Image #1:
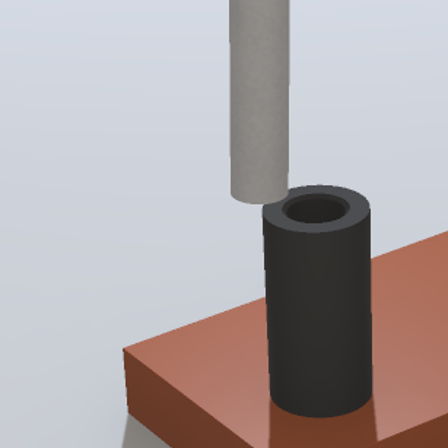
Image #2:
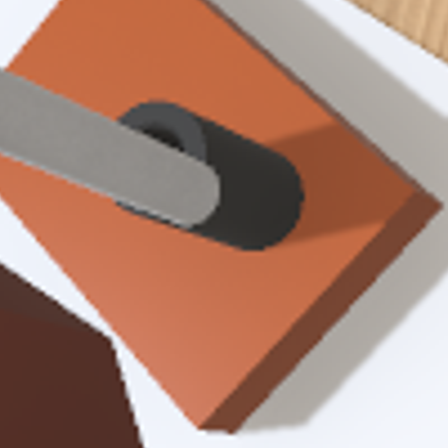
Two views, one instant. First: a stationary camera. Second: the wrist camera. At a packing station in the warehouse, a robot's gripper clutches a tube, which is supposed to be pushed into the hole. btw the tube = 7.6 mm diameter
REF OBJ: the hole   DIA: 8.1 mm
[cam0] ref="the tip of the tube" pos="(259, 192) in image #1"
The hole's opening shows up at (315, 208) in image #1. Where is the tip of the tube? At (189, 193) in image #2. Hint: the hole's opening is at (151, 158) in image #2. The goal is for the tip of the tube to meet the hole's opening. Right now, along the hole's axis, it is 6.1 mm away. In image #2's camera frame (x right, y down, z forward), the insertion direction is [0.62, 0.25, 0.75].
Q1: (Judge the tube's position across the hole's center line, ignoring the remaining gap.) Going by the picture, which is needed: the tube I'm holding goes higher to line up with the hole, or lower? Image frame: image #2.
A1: higher

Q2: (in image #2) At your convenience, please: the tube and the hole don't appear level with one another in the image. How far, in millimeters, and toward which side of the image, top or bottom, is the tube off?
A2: Toward the bottom, 2.2 mm

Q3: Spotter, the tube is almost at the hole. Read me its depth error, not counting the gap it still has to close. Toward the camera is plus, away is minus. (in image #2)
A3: +10.0 mm

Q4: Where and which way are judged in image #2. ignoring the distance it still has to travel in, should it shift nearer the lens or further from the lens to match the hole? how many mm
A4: further from the lens, 10.0 mm
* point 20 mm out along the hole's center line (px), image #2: (65, 123)
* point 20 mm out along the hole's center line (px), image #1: (312, 70)
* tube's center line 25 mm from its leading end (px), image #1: (259, 11)

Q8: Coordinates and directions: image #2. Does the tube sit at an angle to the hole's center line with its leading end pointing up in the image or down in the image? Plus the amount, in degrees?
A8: down, 1 degree
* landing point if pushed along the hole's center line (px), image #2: (213, 202)
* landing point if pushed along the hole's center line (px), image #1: (261, 233)
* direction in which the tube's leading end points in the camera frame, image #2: [0.63, 0.29, 0.72]
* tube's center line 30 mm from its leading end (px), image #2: (44, 130)

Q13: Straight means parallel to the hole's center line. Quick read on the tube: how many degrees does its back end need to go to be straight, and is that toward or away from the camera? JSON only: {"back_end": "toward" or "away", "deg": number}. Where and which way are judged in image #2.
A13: {"back_end": "toward", "deg": 2}

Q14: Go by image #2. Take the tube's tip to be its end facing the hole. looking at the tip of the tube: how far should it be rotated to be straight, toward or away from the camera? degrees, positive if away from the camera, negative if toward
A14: +2°
